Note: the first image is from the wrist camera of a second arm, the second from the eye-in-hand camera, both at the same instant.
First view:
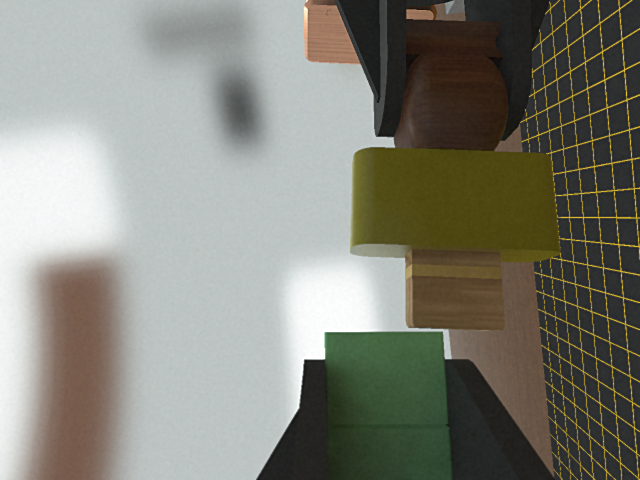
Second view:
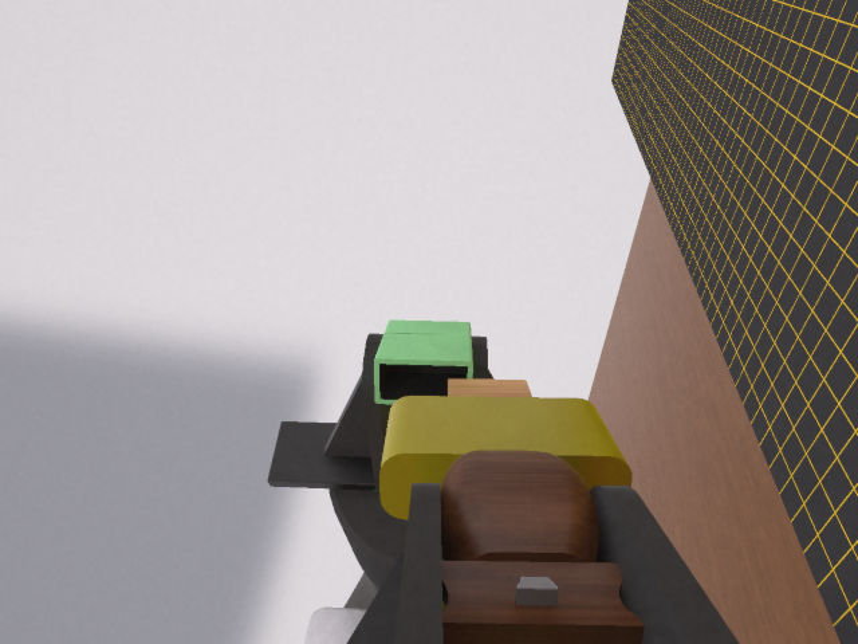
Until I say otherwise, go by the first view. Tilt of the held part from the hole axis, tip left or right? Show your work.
Tip at (453, 329)
50 mm back along its center line: (446, 116)
If it were straight, that would be at (437, 116)
The difference has a component of 8.4 px right
At about 4.36 px/mm, that's 8.4 / 4.36 = 1.9 mm
Its rear end leans asin(1.9 / 50) = 2° that way, so its tip points left
Answer: left
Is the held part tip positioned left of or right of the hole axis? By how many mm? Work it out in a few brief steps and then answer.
Tip at (453, 329), hole at (380, 331)
Gap along the axis ≈ 0.5 mm
Pushed straight in, it lands at (453, 331)
Its miss has a component of 73.6 px right
Scale that way ≈ 4.8 px/mm
Offset = 73.6 / 4.8 = 15.3 mm
Answer: right, 15.3 mm
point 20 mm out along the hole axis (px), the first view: (377, 241)
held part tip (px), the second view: (486, 391)
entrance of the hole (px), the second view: (423, 383)
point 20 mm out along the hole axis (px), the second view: (417, 424)
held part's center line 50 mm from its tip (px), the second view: (514, 536)
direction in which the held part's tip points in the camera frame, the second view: [0.01, -0.33, 0.94]
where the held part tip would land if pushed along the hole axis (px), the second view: (486, 390)
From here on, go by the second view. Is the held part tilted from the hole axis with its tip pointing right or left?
left
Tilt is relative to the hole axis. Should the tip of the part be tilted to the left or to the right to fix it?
The tip should be tilted to the right.
